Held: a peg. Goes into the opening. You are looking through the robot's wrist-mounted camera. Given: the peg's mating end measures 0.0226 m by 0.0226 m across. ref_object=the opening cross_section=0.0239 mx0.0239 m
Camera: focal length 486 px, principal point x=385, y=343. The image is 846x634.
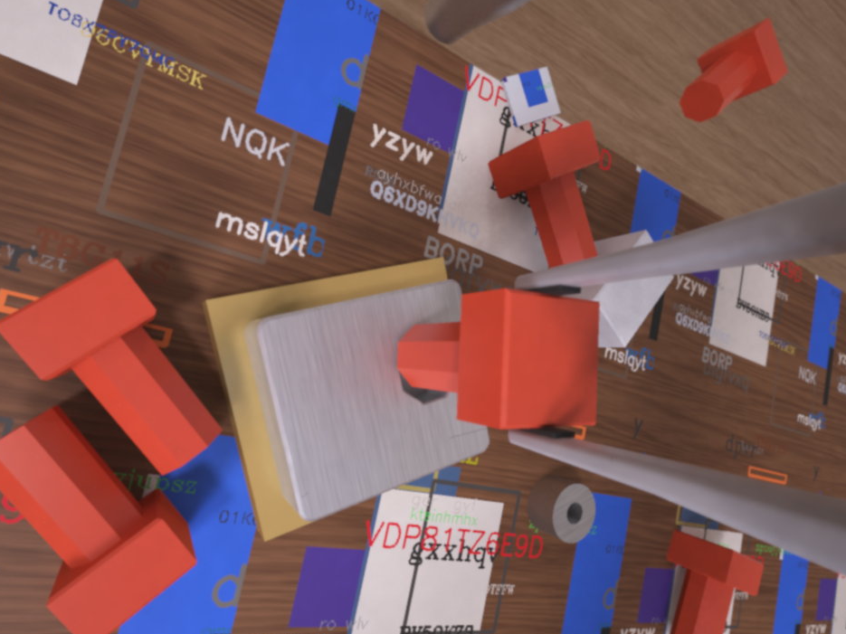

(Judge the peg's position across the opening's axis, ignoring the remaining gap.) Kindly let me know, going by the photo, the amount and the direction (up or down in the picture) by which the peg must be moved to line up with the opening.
Down, 4.7 mm
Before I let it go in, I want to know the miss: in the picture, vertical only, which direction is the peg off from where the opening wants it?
Up
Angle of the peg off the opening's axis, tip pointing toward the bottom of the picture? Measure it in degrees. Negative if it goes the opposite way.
0
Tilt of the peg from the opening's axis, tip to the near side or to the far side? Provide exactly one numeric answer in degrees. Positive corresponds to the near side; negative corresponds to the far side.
2
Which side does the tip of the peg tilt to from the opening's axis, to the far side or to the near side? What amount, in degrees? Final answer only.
near side, 2°
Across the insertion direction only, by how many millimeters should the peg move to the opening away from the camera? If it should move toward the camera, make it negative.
+3.0 mm
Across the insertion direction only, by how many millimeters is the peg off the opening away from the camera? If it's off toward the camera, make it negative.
-3.0 mm
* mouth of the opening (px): x=429, y=369
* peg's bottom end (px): x=423, y=356
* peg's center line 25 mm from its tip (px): x=466, y=357
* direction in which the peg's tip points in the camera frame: [-0.48, 0.00, 0.88]
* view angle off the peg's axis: 33°
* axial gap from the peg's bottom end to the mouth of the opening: 0.6 mm
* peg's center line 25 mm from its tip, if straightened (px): x=463, y=357
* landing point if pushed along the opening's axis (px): x=422, y=356
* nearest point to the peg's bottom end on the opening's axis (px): x=429, y=369
